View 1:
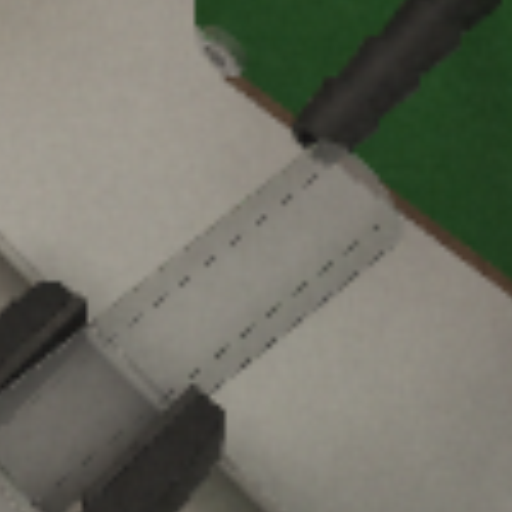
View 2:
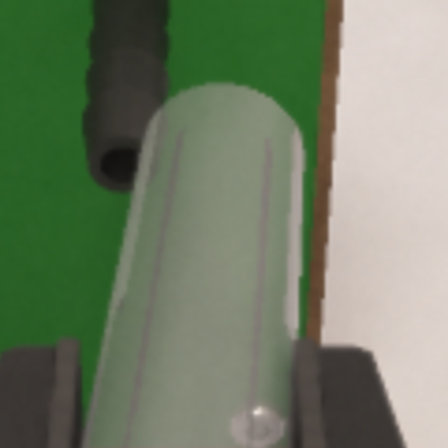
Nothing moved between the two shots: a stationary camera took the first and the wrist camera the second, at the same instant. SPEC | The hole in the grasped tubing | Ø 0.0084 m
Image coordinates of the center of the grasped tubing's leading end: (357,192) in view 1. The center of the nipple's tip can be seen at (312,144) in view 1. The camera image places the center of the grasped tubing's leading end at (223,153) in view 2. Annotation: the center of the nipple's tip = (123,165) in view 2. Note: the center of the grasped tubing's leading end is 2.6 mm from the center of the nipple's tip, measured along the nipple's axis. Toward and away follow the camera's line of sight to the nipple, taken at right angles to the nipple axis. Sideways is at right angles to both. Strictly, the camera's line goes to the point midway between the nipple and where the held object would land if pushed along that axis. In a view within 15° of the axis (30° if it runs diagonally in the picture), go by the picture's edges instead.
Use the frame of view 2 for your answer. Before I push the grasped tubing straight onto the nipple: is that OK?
No. Swing the grasped tubing's rear end 5° right and 6° farther from the camera, pivoting on its leading end. Shift the grasped tubing 0.87 cm left and 0.33 cm farther from the camera. Then guide it straight on.
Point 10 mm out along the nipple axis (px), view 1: (250,206)
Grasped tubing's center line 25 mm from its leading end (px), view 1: (187,328)
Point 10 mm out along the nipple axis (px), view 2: (119,237)
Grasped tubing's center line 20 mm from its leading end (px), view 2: (207,287)
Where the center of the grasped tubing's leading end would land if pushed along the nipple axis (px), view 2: (222,135)
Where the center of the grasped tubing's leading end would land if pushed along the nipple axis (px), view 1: (373,176)
